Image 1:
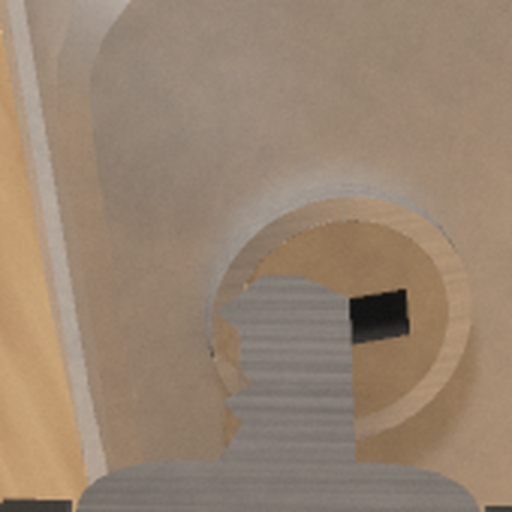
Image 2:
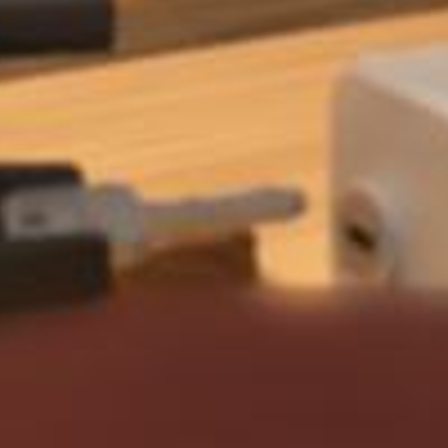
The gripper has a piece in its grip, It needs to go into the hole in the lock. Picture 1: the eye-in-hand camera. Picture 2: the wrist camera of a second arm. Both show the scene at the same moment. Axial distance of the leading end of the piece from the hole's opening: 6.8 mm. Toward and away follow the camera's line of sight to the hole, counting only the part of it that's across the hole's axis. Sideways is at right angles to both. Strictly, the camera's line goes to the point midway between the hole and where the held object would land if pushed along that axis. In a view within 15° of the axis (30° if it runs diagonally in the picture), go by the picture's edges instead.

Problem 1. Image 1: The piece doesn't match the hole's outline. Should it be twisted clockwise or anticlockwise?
anticlockwise
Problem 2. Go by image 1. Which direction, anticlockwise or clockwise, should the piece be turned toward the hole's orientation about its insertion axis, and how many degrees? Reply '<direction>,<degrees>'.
anticlockwise,7
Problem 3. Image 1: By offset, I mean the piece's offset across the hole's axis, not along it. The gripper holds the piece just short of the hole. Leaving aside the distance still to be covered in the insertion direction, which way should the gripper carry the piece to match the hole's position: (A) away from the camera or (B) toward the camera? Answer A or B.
A
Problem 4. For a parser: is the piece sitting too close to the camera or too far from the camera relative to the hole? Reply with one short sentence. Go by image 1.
It is too close to the camera.
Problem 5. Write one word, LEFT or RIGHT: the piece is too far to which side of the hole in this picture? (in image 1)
LEFT
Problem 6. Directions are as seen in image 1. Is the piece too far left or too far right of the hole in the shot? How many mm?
Left, 2.8 mm
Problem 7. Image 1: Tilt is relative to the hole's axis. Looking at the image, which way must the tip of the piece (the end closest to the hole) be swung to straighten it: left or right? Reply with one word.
left
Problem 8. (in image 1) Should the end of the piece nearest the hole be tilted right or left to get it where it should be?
left
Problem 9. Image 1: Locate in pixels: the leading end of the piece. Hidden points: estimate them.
(281, 295)
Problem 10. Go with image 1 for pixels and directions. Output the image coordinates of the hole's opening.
(342, 322)
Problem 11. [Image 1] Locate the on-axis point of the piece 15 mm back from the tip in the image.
(279, 411)
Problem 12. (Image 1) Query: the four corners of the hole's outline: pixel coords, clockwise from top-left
(272, 310), (406, 288), (410, 334), (278, 357)
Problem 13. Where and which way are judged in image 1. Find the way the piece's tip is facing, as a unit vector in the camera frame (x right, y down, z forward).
[0.01, -0.54, 0.84]
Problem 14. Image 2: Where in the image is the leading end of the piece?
(304, 200)
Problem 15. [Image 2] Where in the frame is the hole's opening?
(360, 238)
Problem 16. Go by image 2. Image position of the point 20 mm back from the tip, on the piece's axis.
(171, 215)
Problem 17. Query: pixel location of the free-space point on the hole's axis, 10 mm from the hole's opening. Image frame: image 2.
(299, 250)
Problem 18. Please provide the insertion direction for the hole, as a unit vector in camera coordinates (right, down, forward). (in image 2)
[0.88, -0.17, 0.44]
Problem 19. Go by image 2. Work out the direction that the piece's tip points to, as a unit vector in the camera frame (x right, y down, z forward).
[0.95, -0.12, 0.29]
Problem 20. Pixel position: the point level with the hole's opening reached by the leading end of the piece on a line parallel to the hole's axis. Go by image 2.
(345, 192)
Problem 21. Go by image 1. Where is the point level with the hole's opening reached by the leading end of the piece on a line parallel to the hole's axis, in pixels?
(262, 251)
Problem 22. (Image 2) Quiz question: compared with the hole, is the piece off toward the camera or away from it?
Away from it
